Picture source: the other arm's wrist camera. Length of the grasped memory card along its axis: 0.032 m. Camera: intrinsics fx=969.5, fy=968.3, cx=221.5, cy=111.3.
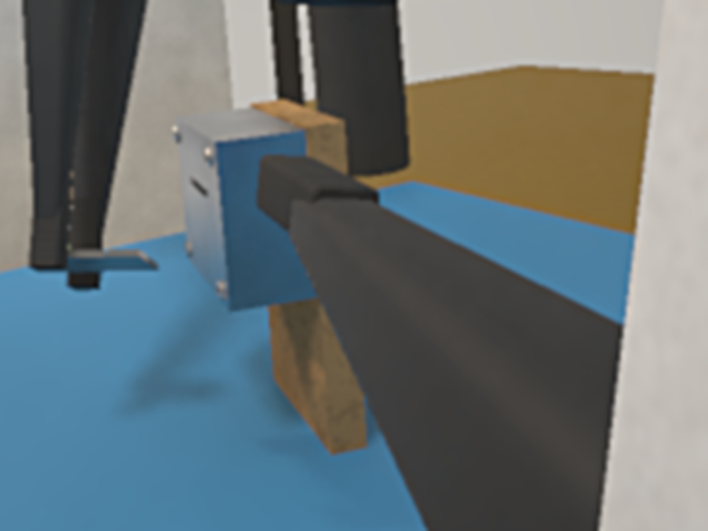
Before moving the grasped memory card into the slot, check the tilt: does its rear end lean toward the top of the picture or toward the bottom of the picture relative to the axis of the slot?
Up
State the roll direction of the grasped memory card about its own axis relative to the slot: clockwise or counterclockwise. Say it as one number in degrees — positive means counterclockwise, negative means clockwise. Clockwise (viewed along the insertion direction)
29
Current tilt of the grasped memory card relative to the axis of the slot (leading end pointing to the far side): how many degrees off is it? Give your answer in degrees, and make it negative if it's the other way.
-24
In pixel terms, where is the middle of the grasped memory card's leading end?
(149, 260)
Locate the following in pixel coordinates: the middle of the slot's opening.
(199, 187)
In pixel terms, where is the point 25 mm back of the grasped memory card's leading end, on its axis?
(74, 262)
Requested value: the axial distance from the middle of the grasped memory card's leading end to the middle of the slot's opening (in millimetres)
18.1 mm
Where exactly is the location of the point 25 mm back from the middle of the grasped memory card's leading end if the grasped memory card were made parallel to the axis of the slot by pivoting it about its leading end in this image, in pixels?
(71, 272)
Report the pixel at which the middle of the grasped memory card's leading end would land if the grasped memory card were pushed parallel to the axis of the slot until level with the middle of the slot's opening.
(203, 251)
